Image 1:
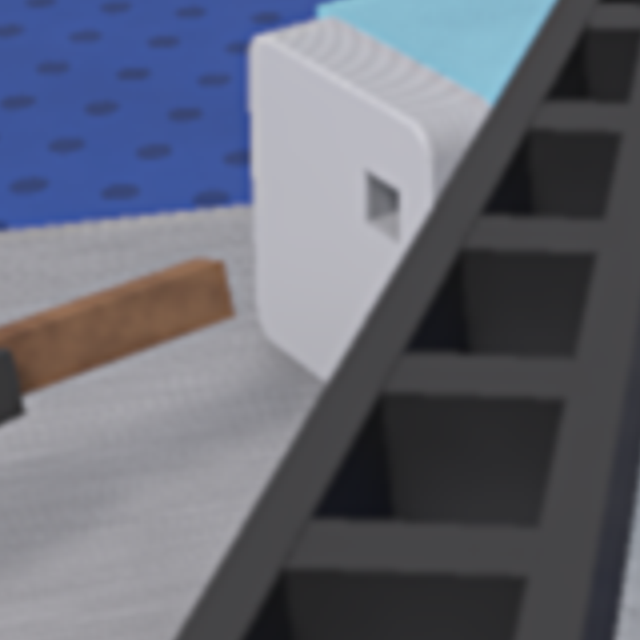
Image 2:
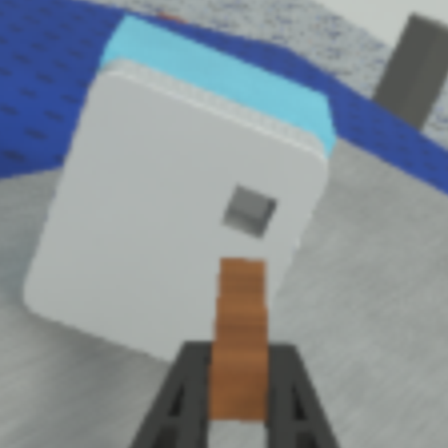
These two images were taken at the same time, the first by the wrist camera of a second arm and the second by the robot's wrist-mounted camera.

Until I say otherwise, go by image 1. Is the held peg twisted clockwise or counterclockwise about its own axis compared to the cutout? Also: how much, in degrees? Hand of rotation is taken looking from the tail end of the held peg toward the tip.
20.0 degrees counterclockwise
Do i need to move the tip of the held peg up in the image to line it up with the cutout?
Yes
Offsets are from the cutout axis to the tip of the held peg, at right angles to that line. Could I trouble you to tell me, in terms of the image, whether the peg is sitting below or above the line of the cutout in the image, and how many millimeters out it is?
Below, 3 mm
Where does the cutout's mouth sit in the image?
(382, 206)
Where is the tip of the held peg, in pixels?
(216, 286)
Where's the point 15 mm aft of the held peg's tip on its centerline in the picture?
(121, 321)
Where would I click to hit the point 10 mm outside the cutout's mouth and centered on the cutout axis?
(327, 226)
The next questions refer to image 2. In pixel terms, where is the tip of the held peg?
(242, 279)
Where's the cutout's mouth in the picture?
(249, 212)
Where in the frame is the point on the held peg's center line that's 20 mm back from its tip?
(240, 324)
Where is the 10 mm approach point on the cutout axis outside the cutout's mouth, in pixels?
(248, 228)
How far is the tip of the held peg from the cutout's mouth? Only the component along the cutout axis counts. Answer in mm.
29 mm
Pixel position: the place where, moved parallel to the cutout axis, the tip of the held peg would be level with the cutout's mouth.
(244, 226)
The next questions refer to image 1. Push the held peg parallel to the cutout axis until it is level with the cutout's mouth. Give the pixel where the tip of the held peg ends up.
(383, 226)
